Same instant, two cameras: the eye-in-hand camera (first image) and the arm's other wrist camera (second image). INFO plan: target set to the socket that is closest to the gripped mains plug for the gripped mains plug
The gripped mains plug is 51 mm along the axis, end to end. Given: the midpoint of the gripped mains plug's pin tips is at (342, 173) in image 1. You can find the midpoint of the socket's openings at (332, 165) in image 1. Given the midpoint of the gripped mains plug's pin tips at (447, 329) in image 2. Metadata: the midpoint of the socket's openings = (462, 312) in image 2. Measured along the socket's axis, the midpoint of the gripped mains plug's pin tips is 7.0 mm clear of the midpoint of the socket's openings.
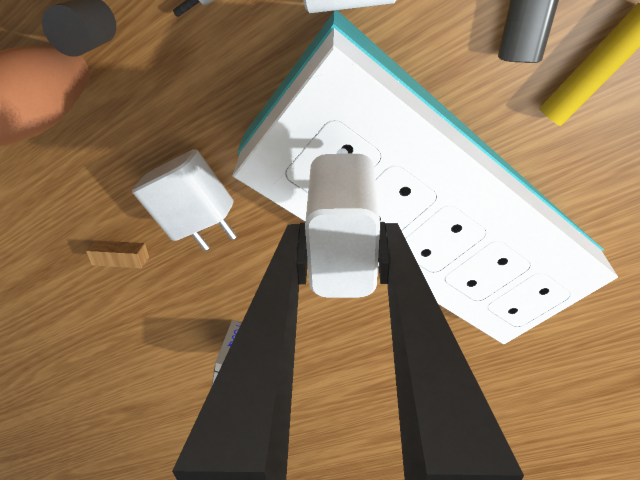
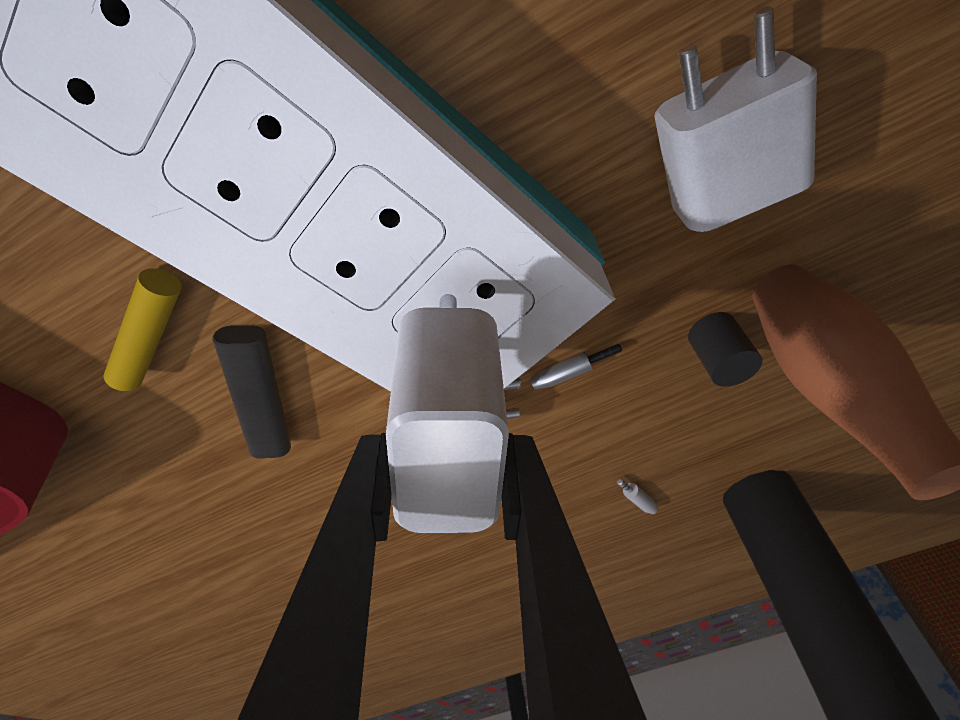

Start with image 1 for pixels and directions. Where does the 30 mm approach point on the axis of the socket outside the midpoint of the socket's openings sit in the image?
(331, 209)
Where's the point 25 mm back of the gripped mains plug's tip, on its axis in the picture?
(342, 211)
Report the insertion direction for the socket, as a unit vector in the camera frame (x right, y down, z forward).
[0.03, -0.64, 0.76]
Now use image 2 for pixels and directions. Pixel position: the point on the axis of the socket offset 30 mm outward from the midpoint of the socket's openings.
(464, 385)
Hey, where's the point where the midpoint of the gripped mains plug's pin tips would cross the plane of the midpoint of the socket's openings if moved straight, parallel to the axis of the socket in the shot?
(448, 314)
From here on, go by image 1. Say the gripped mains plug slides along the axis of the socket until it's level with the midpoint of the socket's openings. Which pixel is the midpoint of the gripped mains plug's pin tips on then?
(342, 164)
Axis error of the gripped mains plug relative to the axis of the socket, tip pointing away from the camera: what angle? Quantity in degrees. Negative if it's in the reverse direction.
0
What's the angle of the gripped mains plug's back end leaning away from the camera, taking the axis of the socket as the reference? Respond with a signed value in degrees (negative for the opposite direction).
0
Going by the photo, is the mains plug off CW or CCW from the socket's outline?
It's off 40° CCW.
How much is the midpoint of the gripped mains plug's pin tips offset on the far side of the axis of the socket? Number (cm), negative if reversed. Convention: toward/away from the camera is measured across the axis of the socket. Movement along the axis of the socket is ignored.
-0.07
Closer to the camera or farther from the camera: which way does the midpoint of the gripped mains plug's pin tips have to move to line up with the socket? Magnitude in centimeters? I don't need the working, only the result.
0.07 cm farther
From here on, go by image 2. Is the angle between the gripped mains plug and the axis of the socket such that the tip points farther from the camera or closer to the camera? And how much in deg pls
0 deg
